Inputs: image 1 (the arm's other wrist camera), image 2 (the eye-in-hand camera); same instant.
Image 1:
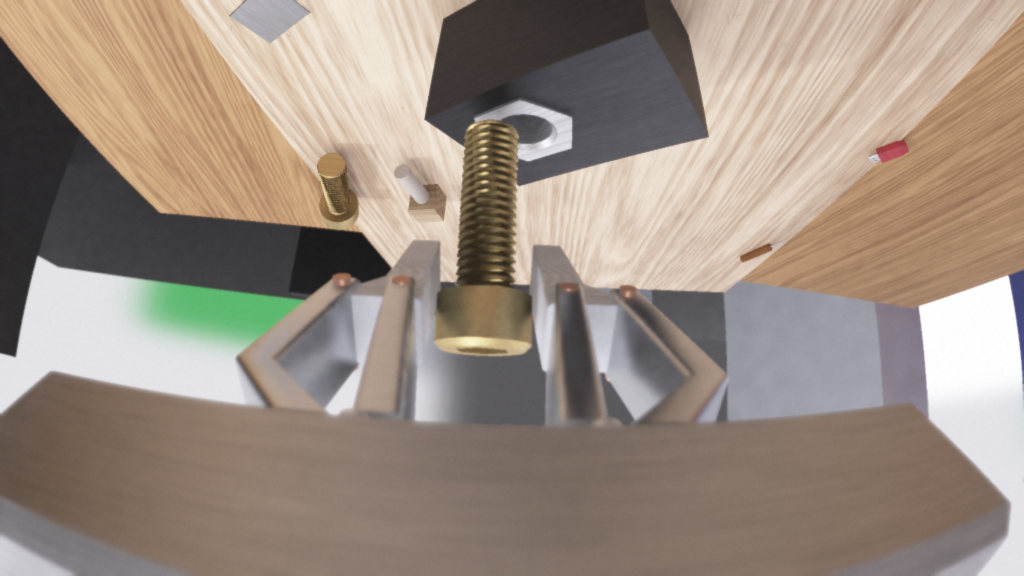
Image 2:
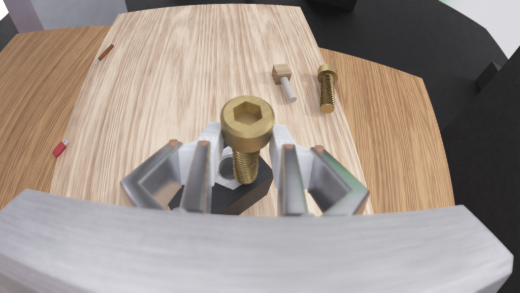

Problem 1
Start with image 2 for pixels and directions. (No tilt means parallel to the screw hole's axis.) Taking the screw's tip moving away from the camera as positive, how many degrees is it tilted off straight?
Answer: -2°
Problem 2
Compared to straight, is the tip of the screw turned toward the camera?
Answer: Yes
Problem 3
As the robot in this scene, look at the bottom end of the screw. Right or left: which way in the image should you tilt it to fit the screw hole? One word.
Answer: left
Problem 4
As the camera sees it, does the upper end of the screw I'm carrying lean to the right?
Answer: No
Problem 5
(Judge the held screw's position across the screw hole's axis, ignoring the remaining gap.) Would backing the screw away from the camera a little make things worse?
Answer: No
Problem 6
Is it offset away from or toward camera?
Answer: Toward
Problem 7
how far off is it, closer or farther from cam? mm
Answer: closer, 9.0 mm
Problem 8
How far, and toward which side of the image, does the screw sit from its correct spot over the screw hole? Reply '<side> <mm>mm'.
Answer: right 12.6mm
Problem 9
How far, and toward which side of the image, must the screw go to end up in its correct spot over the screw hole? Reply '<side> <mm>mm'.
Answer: left 12.6mm
